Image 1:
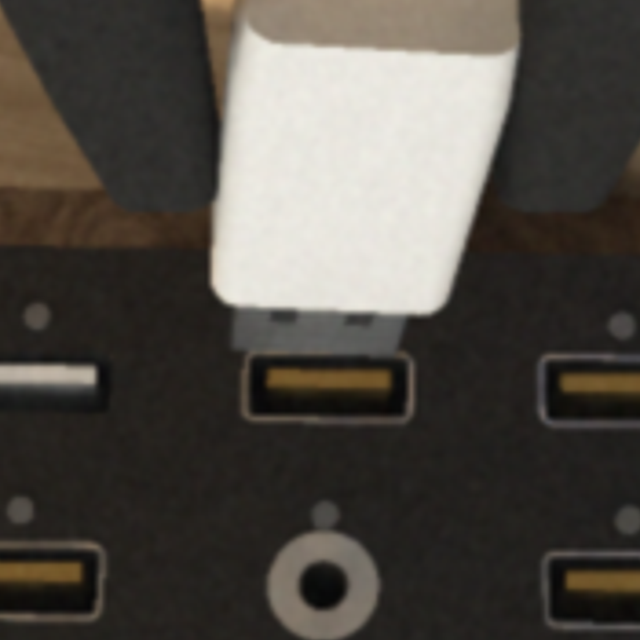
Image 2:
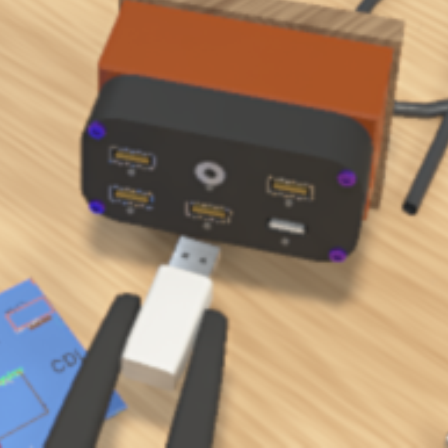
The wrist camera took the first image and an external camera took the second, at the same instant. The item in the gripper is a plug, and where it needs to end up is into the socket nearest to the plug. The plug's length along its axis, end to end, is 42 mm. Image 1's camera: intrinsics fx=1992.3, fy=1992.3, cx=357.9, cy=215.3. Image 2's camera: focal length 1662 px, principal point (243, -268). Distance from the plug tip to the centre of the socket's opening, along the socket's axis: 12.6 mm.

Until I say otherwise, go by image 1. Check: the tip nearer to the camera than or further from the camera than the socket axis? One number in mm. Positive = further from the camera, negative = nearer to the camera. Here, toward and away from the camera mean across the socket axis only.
0.4
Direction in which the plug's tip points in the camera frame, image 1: [-0.11, 0.50, 0.86]

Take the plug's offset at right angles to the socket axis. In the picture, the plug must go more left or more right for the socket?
More right
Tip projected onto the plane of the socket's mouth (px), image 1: (317, 381)
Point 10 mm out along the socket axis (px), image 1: (326, 343)
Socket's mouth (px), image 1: (328, 386)

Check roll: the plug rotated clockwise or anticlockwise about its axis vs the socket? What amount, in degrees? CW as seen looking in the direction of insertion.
Anticlockwise, 0.9 deg

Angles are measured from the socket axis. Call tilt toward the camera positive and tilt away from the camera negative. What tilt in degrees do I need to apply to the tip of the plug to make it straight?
-6.7°

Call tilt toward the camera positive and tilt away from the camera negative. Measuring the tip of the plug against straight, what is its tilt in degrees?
+6.7°
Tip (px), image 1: (313, 326)
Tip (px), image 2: (200, 246)

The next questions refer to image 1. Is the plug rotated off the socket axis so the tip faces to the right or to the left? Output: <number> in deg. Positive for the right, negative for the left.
-6.7

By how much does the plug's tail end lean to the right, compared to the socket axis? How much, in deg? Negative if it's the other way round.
6.7
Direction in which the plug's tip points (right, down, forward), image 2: [0.32, -0.58, 0.75]
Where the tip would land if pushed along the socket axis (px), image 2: (210, 213)
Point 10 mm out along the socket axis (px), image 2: (200, 238)
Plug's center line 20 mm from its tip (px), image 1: (342, 185)
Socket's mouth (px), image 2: (207, 212)

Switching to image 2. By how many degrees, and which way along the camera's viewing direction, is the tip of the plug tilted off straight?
8.1° toward the camera

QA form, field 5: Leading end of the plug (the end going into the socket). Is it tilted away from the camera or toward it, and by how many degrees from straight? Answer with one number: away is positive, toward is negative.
-8.1°
